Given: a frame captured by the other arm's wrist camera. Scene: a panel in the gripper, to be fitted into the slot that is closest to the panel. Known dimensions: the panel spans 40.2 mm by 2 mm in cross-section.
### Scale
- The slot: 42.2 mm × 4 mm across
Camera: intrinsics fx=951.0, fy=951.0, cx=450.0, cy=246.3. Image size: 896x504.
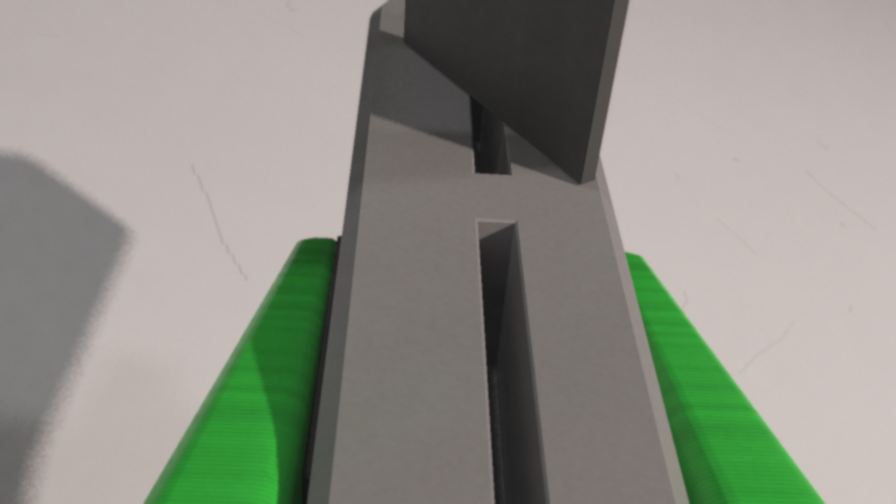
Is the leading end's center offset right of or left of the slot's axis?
Right
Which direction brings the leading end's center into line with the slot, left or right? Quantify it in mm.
Left, 1 mm
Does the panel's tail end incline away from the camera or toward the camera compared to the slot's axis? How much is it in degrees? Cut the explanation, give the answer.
0°
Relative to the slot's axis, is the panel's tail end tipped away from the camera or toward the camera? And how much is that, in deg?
0°
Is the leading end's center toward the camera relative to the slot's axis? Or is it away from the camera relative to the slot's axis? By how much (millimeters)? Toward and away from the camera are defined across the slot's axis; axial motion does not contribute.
Toward, 5 mm
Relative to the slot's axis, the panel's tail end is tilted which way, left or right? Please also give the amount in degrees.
0°
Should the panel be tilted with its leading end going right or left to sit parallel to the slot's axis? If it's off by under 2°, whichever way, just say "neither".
neither
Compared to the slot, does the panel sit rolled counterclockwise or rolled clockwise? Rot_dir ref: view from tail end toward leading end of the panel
Counterclockwise
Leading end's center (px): [489, 105]
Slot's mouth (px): [484, 85]
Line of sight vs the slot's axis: 62°
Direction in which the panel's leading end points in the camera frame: [-0.07, 0.79, 0.61]
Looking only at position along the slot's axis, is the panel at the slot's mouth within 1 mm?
Yes
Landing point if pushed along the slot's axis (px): [488, 106]
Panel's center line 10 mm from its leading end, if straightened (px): [496, 32]
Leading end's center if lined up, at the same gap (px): [484, 84]
